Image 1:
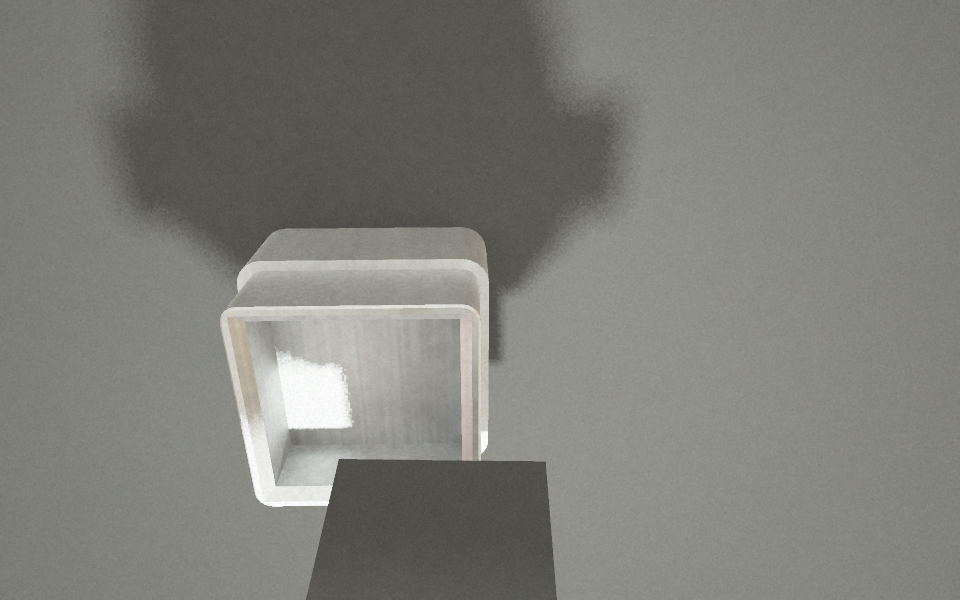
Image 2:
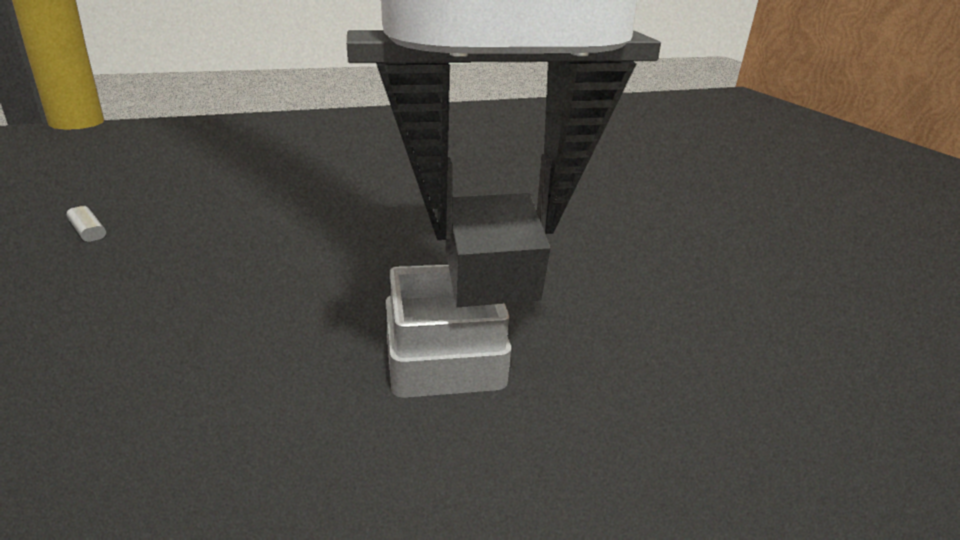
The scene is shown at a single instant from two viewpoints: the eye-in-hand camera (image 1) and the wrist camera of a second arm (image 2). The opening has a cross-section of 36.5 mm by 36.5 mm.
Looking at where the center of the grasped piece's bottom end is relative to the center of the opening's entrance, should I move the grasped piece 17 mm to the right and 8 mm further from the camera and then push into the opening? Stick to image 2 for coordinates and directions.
Not yet. That move goes the wrong way. Tilt the grasped piece's tail end 13.1 degrees further from the camera, pivoting on its leading end. Shift the grasped piece 17 mm to the left and 8 mm further from the camera. Then guide it straight in.
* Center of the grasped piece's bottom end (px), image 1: [445, 516]
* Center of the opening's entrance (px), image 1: [360, 414]
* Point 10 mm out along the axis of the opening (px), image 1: [351, 451]
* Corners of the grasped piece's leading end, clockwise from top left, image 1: [339, 457], [545, 460], [534, 566], [363, 563]
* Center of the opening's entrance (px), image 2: [446, 291]
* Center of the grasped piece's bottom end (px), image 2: [491, 274]
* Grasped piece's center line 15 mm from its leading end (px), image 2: [494, 245]
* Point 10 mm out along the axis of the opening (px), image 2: [447, 269]
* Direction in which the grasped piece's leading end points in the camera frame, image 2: [-0.05, 0.73, 0.68]
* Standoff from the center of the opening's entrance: 14 mm
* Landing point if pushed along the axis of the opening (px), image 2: [489, 304]
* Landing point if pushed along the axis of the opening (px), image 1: [447, 462]

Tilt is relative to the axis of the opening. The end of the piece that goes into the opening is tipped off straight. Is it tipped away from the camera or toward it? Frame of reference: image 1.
toward

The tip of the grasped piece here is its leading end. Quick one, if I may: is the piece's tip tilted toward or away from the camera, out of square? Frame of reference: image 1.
Toward
